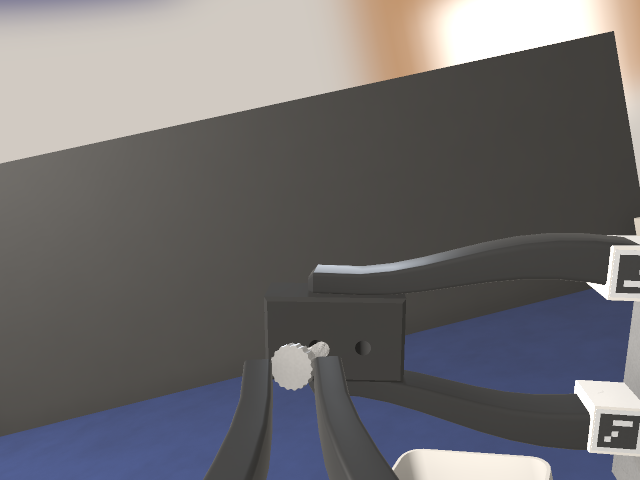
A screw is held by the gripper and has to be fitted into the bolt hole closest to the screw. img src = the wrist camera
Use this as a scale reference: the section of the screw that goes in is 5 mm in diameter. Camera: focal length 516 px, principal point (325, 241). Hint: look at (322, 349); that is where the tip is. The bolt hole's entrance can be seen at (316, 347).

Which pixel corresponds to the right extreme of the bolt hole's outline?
(324, 348)
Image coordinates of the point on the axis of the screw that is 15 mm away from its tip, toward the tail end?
(305, 358)
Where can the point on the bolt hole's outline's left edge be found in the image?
(308, 345)
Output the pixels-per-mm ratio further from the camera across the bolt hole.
2.8
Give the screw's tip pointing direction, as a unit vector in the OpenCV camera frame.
[0.31, 0.01, 0.95]
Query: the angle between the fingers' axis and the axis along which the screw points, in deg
30°
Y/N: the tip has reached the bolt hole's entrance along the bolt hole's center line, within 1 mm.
No
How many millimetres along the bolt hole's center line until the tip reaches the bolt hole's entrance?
11.6 mm
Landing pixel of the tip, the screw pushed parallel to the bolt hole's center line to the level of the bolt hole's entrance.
(324, 334)
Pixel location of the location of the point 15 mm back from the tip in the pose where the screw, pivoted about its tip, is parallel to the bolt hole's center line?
(319, 371)
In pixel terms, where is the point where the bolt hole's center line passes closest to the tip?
(314, 362)
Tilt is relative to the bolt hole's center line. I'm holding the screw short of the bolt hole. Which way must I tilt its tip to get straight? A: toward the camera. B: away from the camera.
A
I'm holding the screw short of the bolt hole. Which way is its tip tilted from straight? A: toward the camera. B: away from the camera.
B
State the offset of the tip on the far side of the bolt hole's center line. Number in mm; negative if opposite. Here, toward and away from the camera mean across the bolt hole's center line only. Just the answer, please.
-4.8
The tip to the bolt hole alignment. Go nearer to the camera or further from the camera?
Further
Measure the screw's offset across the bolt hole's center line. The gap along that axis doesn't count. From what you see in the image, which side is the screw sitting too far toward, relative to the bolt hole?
The right
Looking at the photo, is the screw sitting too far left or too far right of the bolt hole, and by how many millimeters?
Too far right, 1.9 mm
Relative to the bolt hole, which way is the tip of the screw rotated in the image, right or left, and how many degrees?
Right, 17 degrees
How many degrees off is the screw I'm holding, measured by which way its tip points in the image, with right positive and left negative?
17°
